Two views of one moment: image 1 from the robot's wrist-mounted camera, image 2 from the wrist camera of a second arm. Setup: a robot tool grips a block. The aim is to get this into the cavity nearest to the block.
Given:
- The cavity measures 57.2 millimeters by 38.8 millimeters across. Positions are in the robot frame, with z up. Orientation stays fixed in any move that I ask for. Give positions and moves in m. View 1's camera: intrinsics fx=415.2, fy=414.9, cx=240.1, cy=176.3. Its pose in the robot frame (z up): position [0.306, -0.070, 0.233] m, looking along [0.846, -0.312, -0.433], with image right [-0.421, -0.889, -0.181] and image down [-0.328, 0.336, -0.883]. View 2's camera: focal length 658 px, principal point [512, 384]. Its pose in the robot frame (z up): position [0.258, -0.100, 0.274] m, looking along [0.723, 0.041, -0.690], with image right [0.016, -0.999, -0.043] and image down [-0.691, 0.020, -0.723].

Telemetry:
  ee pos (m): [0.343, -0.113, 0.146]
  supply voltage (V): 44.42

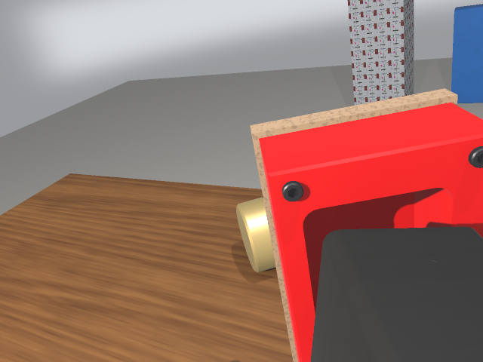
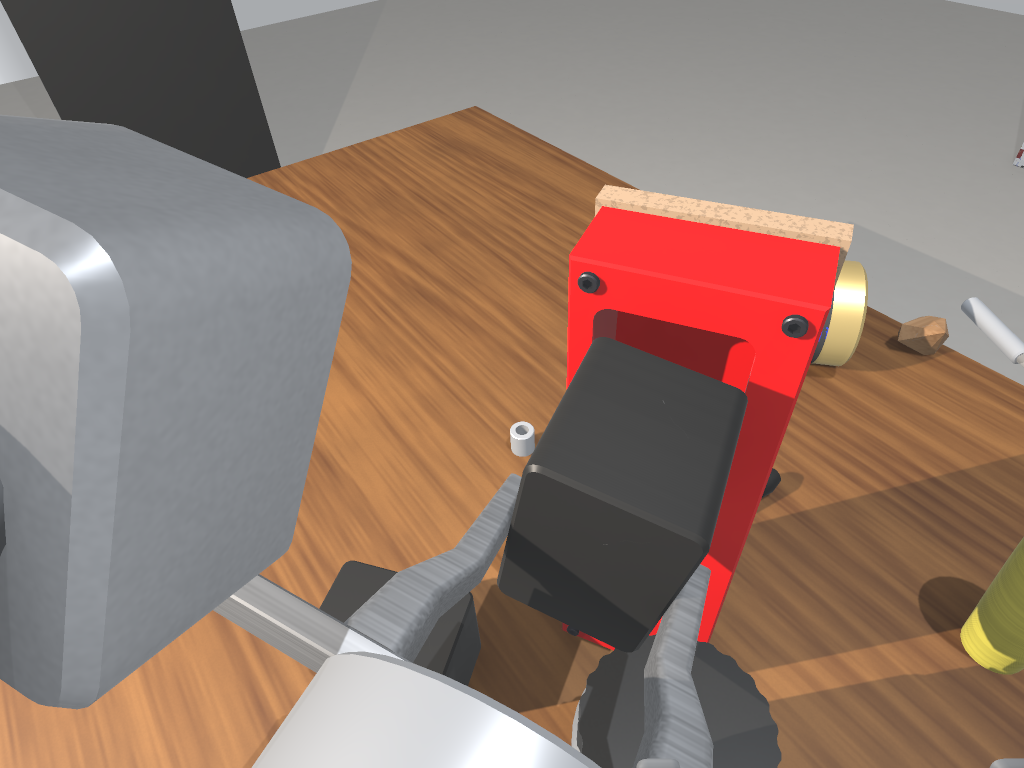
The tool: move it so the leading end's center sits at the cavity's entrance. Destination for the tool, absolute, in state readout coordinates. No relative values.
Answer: [0.351, -0.119, 0.148]
